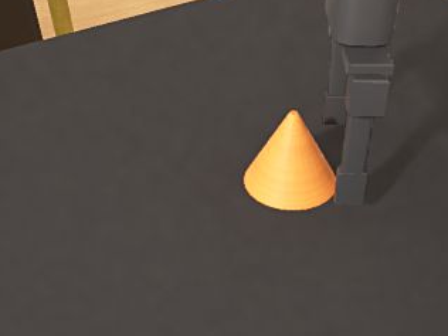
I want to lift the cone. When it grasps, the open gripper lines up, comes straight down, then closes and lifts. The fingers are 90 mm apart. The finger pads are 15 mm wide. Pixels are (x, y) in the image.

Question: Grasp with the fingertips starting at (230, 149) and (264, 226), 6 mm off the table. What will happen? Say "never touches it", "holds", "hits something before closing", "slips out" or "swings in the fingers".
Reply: slips out
